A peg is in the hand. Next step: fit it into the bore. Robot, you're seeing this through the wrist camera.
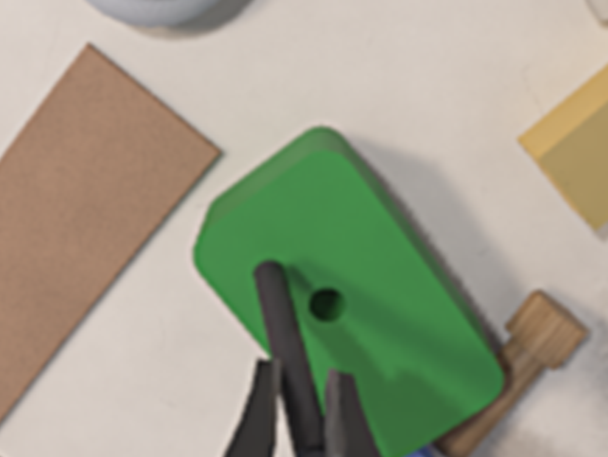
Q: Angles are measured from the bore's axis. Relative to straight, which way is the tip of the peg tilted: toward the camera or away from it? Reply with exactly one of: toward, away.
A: toward

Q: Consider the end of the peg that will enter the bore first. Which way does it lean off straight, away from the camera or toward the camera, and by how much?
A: Toward the camera, 16°

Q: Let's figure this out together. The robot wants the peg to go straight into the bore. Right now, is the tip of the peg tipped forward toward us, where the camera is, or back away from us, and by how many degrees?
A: Forward toward us, 16 degrees.

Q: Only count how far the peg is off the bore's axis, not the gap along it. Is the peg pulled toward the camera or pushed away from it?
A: pulled

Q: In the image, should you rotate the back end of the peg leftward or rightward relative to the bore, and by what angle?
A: Leftward, 10°

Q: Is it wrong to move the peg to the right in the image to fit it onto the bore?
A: No

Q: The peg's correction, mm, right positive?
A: 15.3 mm

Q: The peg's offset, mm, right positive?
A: -15.3 mm
